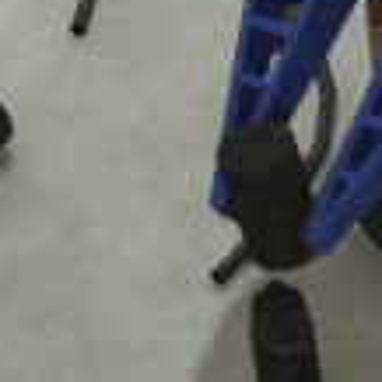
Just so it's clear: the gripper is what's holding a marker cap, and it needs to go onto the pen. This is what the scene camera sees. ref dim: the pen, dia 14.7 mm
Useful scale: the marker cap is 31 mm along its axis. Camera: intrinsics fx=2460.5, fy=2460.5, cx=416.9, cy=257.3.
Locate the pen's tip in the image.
[275, 285]
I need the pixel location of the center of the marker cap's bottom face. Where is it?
[287, 244]
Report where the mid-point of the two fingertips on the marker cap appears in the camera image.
[267, 230]
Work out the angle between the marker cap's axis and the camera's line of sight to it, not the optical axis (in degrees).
49.1°
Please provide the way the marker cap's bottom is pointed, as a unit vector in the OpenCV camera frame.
[0.21, 0.71, 0.67]
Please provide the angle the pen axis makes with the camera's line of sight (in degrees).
46.9°
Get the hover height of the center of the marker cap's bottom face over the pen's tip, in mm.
12 mm
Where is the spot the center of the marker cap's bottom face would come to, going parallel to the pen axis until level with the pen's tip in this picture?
[292, 281]
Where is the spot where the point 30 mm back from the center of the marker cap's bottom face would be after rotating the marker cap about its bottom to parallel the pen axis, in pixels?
[274, 148]
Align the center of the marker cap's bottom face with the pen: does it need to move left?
yes
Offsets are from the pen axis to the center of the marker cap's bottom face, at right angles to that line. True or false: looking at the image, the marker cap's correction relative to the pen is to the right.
False
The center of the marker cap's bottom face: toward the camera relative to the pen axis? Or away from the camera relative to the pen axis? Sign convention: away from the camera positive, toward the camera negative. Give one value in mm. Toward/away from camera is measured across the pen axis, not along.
+1
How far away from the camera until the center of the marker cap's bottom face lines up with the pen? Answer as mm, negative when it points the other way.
-1
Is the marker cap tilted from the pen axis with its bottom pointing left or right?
right
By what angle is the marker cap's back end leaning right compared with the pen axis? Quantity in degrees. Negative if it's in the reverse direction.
-8.0
